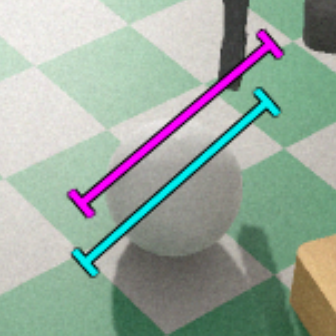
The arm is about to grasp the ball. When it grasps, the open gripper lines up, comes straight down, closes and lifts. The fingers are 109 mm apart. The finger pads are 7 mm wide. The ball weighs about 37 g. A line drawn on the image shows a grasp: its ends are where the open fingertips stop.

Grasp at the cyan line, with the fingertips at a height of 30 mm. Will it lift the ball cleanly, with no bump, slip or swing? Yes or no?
Yes
